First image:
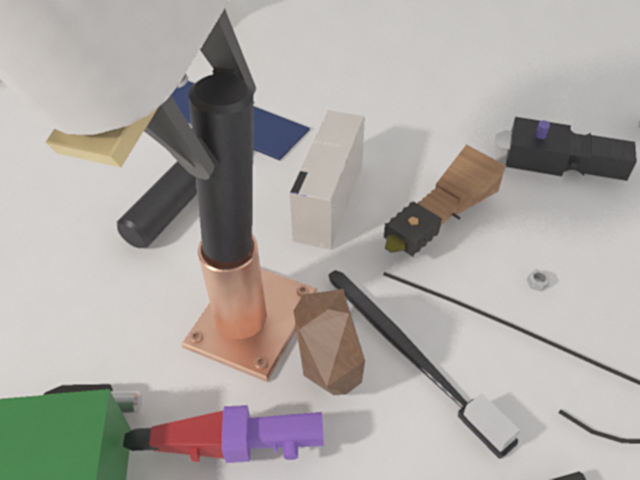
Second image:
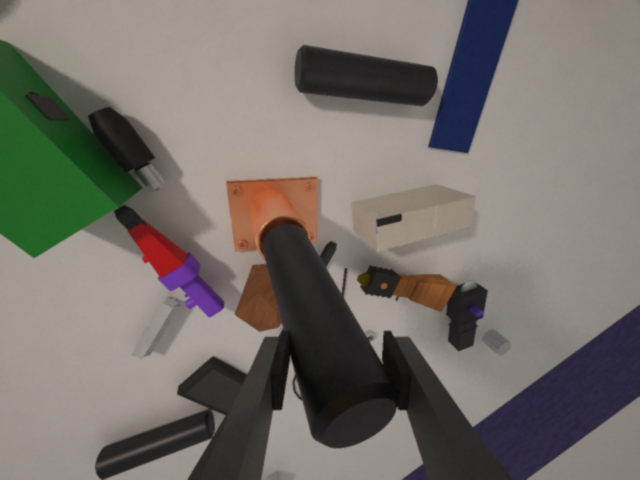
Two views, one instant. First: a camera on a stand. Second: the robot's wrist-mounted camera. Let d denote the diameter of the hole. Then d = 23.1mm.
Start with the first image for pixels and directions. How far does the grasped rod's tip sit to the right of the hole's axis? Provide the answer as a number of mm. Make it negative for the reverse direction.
0.0
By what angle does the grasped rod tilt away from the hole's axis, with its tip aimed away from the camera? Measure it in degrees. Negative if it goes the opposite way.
2
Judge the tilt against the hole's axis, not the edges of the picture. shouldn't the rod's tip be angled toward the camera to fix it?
yes
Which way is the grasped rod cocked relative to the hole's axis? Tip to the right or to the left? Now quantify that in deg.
5° left
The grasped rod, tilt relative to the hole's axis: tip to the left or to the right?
left
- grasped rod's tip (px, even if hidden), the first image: (227, 245)
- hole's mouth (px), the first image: (227, 247)
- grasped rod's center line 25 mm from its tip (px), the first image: (225, 205)
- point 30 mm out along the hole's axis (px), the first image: (218, 197)
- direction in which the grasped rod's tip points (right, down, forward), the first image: [-0.09, 0.64, 0.76]
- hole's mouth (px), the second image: (284, 242)
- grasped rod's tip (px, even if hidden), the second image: (284, 243)
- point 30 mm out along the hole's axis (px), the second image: (298, 274)
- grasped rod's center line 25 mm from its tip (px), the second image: (298, 274)
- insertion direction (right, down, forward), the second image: [-0.29, -0.39, 0.87]
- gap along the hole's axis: 1.0 mm
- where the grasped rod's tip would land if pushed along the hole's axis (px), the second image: (284, 242)
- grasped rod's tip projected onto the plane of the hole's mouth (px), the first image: (227, 247)
